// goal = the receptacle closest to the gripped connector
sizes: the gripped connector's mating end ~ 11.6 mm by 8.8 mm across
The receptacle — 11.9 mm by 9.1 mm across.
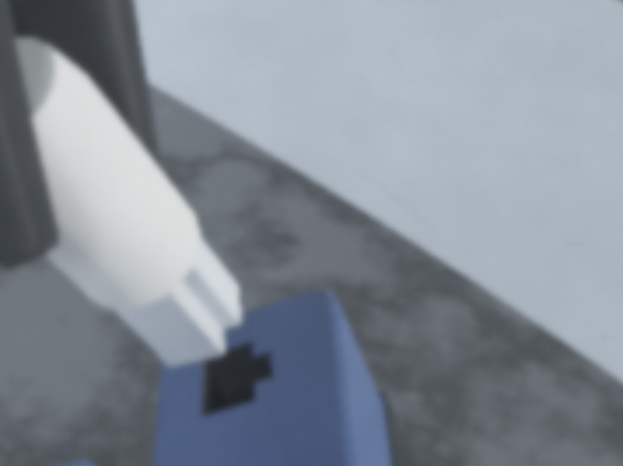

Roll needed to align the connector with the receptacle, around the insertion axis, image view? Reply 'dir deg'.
ccw 5.8
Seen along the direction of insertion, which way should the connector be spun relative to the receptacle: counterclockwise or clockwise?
It should be spun counterclockwise.
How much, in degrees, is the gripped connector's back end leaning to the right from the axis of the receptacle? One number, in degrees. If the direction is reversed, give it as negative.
-7.6
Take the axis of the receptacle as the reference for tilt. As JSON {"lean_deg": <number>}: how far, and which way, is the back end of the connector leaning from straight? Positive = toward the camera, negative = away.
{"lean_deg": 22.9}
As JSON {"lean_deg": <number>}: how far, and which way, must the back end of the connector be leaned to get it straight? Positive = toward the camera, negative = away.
{"lean_deg": -22.9}
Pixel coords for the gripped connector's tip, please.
x=195, y=317
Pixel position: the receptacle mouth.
x=228, y=377
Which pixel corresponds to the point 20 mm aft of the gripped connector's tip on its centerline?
x=118, y=230
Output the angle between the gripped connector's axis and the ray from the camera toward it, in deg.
36.5
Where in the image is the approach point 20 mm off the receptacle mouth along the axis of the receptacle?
x=158, y=247
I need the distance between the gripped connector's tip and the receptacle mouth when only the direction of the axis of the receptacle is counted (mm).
10
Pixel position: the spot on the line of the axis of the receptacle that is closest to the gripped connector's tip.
x=195, y=317
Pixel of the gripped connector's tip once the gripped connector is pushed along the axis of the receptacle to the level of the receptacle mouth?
x=227, y=378
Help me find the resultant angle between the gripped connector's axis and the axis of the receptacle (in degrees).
24.0
